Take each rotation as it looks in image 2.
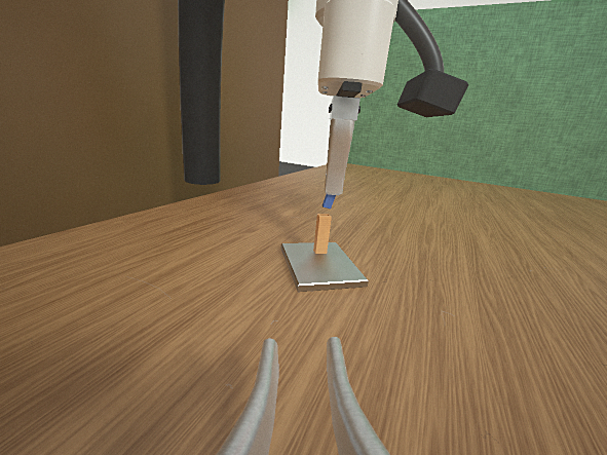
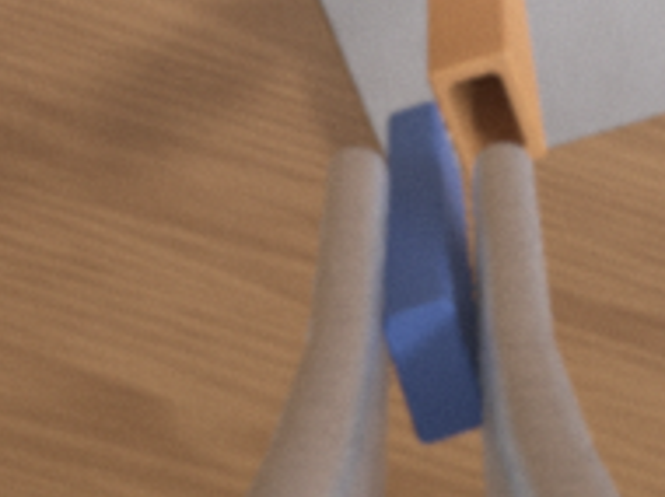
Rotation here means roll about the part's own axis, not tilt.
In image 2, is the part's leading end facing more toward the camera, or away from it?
away

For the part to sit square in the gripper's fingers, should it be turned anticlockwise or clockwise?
clockwise

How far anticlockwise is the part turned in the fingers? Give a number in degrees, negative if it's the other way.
16
